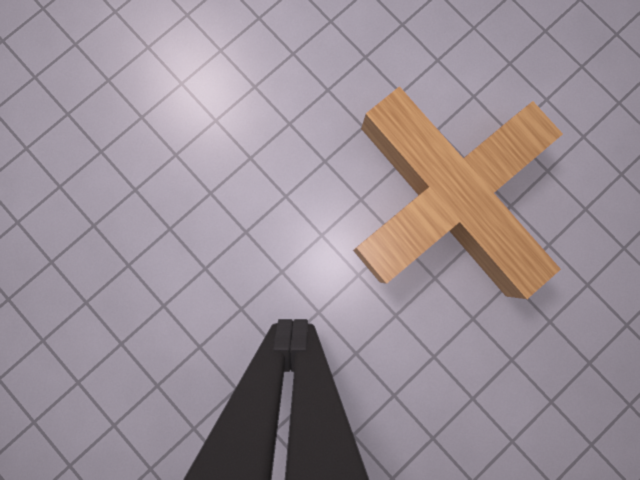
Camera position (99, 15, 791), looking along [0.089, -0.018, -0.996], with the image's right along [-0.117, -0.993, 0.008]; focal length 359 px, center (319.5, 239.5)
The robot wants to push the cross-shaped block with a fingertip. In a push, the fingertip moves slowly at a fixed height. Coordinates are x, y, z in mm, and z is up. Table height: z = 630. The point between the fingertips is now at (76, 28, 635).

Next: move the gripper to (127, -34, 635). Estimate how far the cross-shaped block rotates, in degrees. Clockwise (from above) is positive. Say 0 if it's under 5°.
7
